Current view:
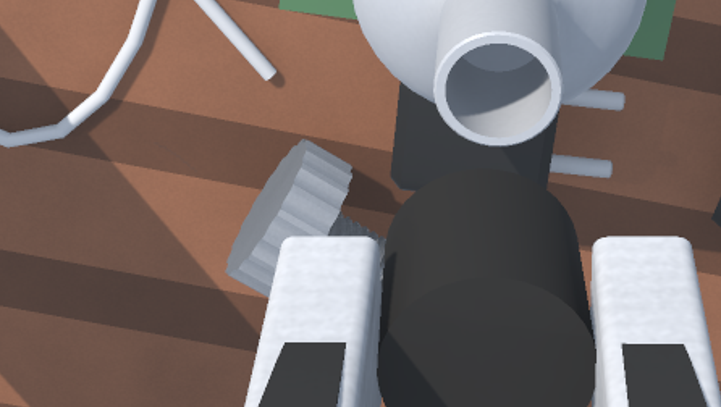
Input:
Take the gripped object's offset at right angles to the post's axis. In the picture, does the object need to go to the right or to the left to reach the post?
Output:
It needs to go to the right.

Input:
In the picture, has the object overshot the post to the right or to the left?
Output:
It has overshot to the left.

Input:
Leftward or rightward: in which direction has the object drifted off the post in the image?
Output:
Leftward

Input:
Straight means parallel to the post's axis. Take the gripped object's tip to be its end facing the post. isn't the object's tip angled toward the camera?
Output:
no

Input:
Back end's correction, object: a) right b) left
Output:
b

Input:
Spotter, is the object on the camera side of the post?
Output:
No

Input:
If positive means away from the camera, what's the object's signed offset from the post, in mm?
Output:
+4.4 mm
